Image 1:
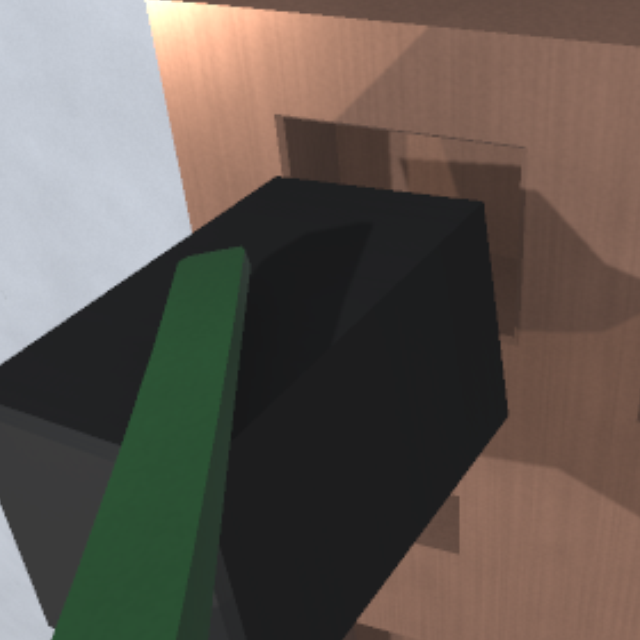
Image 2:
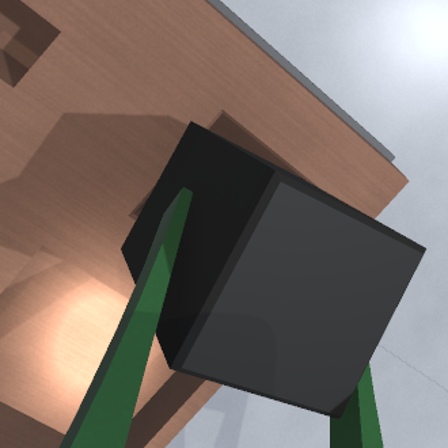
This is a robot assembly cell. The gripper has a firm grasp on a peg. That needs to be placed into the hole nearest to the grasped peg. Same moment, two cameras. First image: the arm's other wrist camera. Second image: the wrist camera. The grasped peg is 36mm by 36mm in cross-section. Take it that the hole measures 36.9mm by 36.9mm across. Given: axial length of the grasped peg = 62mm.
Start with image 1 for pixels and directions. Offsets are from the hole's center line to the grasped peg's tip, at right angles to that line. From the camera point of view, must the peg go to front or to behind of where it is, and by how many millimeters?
To front, 3 mm
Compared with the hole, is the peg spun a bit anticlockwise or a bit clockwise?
anticlockwise
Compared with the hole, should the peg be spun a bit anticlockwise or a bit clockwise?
clockwise
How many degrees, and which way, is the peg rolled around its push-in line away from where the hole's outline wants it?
9.9° counterclockwise.
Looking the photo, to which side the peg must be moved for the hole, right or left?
Left
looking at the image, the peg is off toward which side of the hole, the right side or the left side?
the right side
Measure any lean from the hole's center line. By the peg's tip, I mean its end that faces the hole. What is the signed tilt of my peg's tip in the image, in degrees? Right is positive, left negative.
14.8°
